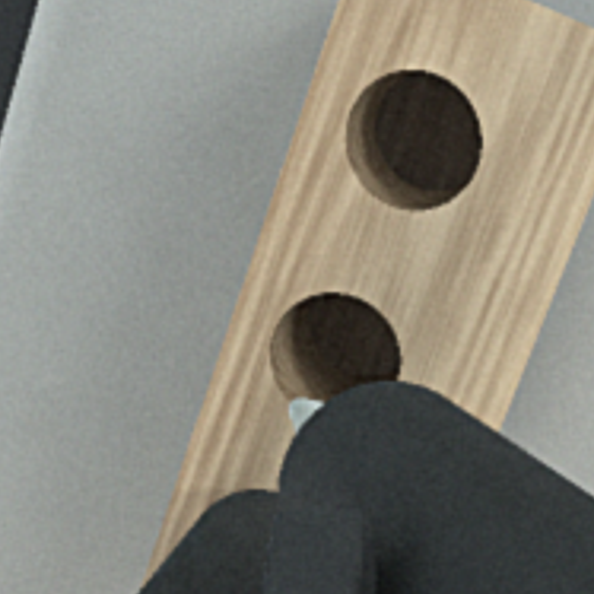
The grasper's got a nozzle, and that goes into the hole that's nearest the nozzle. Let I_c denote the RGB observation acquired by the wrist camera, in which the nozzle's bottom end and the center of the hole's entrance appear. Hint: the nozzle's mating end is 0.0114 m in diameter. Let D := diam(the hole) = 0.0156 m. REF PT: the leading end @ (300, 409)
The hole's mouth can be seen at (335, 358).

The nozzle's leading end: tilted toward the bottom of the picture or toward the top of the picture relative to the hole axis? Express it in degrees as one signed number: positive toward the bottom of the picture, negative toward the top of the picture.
-2
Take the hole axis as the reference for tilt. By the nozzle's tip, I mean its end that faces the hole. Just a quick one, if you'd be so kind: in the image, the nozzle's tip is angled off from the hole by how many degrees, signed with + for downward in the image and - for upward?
-2°
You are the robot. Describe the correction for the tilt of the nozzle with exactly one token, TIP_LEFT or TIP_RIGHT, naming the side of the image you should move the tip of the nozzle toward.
TIP_RIGHT
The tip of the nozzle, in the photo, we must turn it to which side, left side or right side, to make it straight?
right
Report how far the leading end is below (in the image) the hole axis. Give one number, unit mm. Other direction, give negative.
-0.3
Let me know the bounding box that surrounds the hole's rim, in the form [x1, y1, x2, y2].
[269, 292, 401, 422]
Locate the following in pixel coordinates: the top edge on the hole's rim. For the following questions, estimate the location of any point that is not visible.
(332, 292)
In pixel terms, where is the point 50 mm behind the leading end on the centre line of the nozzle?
(467, 563)
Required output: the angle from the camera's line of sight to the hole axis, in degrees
14°
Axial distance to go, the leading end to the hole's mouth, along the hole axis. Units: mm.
Unclear from nearly end-on: about 24 to 43 mm. A side view would help.
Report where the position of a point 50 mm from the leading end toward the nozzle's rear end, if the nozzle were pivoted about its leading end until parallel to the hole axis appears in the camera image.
(180, 564)
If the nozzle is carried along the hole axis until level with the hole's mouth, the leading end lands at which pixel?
(340, 356)
